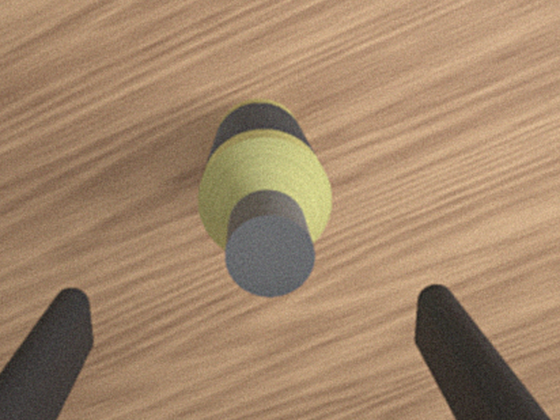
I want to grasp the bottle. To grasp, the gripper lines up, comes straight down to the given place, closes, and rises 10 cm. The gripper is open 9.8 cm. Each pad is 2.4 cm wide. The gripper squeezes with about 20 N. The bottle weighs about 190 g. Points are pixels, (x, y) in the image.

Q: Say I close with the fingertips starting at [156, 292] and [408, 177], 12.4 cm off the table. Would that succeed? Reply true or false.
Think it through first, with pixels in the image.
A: Way in: clear.
The fingers overlap it by 1.7 cm from their tips.
Width at the pads: 2.8 cm
Once gripped, the pads press on it head-on.
Weight: about 190 g
Center of mass: [261, 170], 0.4 cm horizontally from the middle of where it's gripped
The pads can hold that.
Answer: true
